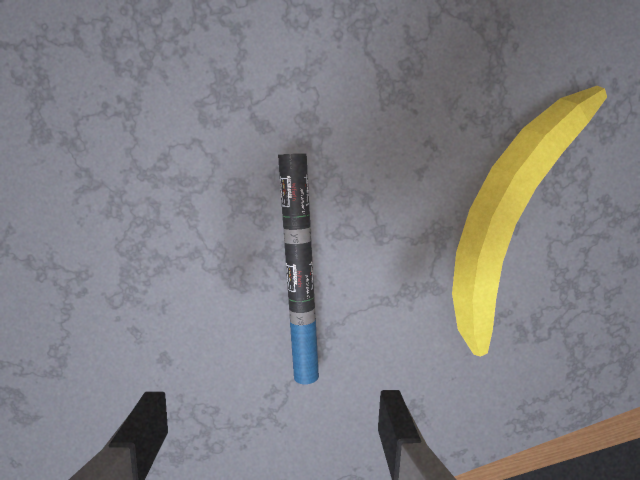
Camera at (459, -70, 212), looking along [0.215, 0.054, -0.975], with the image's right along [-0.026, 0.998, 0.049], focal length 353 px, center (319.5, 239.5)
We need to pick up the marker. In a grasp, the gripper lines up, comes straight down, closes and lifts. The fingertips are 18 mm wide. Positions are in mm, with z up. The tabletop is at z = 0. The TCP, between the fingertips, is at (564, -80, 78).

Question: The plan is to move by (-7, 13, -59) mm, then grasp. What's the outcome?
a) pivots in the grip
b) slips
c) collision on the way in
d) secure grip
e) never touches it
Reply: e

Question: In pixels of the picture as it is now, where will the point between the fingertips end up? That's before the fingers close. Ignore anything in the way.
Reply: (304, 332)

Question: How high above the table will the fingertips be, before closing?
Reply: 20 mm

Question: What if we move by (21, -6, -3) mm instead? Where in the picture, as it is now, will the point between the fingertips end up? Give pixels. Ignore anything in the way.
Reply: (261, 447)

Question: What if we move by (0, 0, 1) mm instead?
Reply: (274, 412)

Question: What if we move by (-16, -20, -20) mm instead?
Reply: (236, 353)

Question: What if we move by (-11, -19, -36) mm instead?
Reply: (243, 346)

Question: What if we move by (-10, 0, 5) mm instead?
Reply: (273, 396)

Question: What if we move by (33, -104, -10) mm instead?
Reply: (50, 462)

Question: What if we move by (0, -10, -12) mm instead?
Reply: (254, 393)
